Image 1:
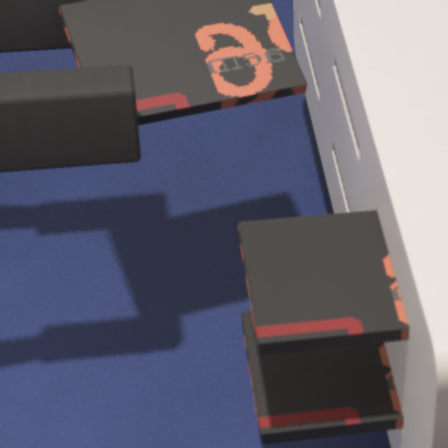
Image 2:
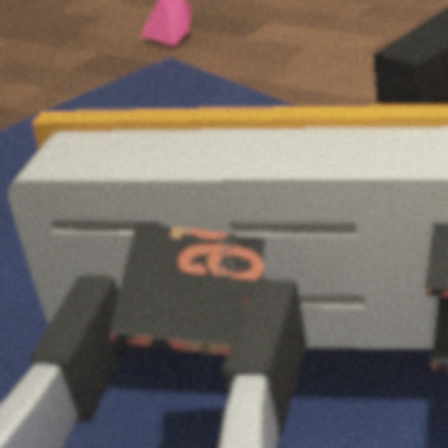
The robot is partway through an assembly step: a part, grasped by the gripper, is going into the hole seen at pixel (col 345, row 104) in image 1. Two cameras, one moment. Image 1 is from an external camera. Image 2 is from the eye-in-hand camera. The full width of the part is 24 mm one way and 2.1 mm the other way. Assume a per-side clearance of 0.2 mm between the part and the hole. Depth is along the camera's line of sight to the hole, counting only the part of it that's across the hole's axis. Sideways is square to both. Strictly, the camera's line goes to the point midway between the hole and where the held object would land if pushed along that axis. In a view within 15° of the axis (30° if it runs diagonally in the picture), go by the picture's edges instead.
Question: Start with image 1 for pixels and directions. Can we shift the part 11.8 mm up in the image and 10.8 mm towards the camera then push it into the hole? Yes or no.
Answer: No. That move goes the wrong way. Swing the part's rear end 7° up in the image and 10° away from the camera, pivoting on its leading end. Roll it 15° counterclockwise, as seen from its rear end. Move the part 11.8 mm down in the image and 10.8 mm towards the camera. Then guide it straight in.
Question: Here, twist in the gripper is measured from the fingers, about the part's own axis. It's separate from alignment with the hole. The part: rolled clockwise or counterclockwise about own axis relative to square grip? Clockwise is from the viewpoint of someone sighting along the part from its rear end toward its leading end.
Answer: Clockwise
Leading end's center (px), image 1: (282, 31)
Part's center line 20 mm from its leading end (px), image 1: (157, 53)
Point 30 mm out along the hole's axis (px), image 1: (145, 118)
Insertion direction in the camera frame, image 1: [0.98, -0.09, 0.20]
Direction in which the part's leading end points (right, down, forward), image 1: [0.91, -0.22, 0.34]
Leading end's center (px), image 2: (199, 234)
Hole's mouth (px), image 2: (292, 228)
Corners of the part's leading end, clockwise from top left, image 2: (135, 221), (264, 237), (263, 246), (135, 231)
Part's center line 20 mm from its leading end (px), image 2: (191, 299)
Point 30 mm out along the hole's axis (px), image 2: (256, 329)
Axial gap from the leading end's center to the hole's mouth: 7.6 mm
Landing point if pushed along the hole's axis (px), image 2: (210, 212)
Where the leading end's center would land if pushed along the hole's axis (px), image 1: (330, 28)
